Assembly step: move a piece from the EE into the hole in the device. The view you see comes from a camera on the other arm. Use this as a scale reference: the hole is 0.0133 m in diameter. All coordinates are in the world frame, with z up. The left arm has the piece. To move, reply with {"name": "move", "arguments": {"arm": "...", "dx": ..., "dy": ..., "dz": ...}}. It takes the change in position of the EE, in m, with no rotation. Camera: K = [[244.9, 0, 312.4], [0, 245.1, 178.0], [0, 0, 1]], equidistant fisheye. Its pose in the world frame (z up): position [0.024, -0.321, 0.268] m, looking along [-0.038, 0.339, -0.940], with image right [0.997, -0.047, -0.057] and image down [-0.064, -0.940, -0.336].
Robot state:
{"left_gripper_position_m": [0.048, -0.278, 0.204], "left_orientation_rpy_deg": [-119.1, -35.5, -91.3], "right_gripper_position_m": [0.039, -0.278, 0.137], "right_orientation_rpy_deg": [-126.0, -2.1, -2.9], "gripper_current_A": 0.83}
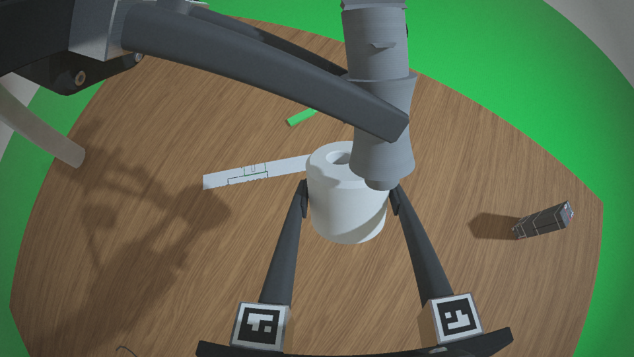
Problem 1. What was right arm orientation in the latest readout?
[-126.0, -2.1, -2.9]

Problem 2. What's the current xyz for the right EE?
[0.039, -0.278, 0.137]
